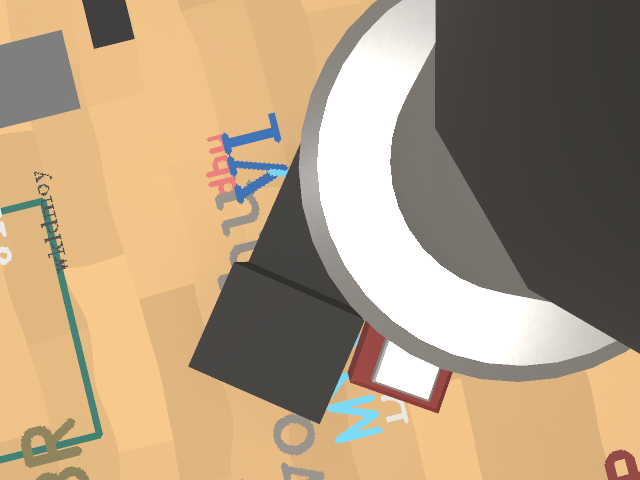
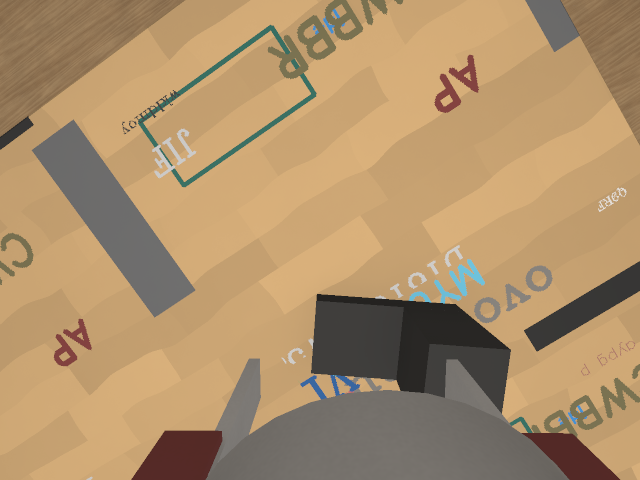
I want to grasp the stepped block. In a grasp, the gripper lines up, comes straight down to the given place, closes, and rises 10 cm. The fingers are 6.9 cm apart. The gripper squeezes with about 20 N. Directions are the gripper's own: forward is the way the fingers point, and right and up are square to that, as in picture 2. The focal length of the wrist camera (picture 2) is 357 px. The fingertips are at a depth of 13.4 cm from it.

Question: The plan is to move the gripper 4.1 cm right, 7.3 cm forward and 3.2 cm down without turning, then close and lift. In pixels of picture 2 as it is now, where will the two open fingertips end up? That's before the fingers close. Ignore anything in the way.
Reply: [353, 367] and [471, 367]

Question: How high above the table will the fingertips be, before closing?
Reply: 4.2 cm

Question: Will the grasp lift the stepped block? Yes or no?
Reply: No

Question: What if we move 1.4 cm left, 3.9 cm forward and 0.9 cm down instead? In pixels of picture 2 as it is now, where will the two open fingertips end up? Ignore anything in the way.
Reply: [247, 354] and [388, 355]

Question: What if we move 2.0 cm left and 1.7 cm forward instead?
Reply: [221, 356] and [383, 356]
